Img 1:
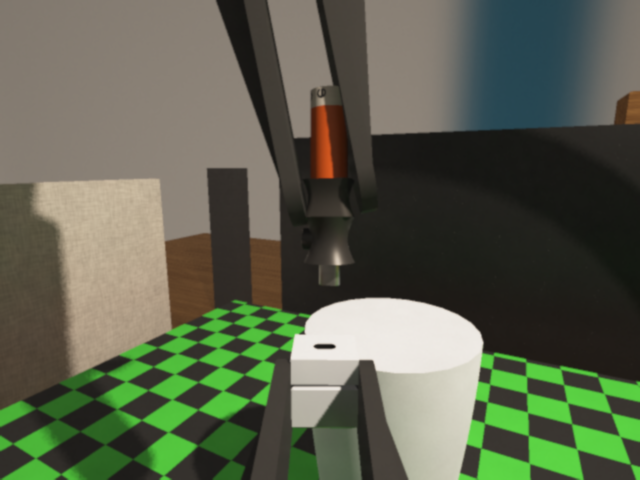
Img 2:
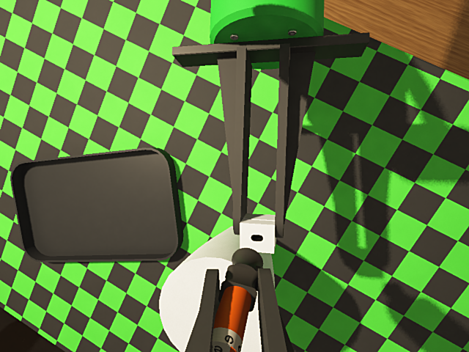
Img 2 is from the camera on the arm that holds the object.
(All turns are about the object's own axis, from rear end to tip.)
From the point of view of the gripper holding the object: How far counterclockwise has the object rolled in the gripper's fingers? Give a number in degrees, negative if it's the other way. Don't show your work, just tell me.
-11
